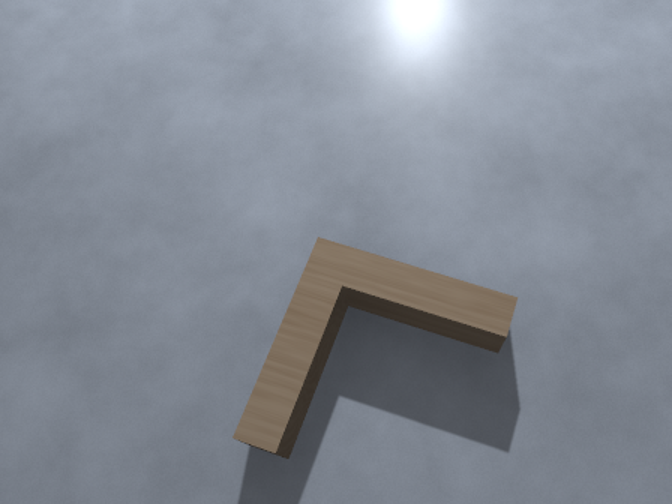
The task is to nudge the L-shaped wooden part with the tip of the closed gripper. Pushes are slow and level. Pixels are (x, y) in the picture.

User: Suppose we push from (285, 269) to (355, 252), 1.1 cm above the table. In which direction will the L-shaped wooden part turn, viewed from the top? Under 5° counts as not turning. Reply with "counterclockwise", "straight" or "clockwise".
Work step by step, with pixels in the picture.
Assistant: In the picture, it goes mostly right.
The center of mass is at (359, 326).
The push's line passes above the center of mass.
Pushing right, above the center of mass, turns it clockwise.
Answer: clockwise
